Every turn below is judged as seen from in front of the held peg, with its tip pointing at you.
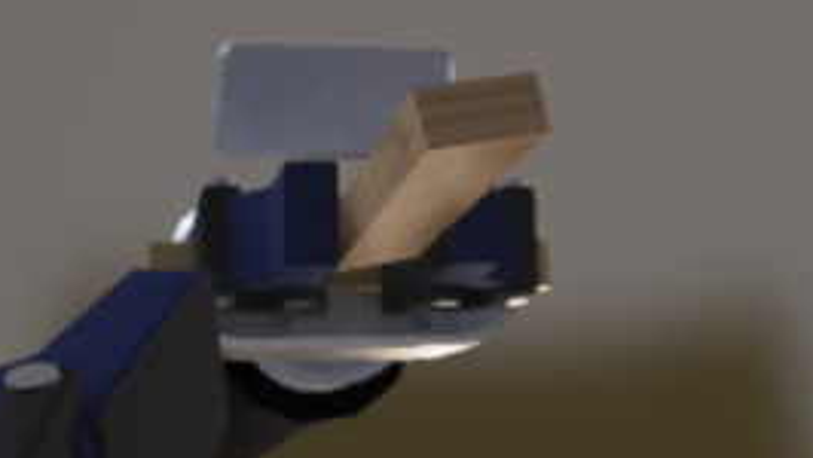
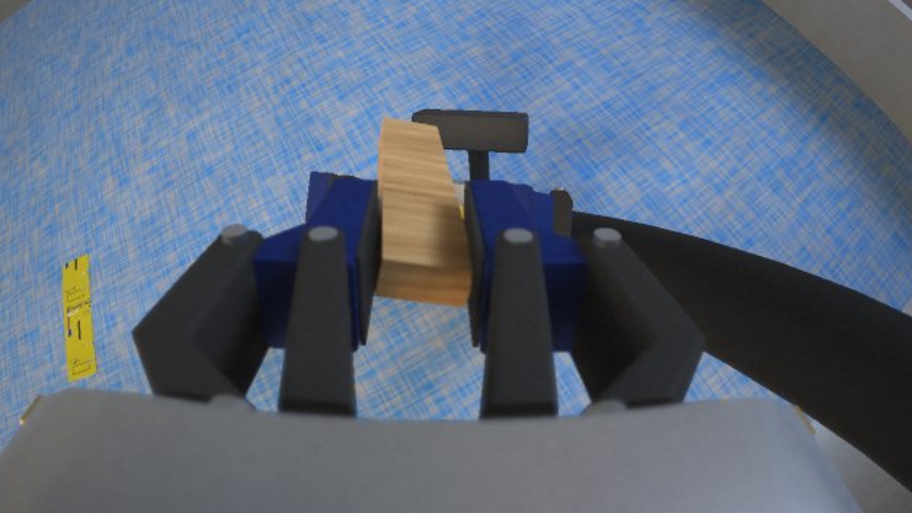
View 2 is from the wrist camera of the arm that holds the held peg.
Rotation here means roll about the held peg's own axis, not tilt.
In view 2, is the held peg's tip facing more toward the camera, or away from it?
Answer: Away
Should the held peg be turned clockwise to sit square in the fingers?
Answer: Yes
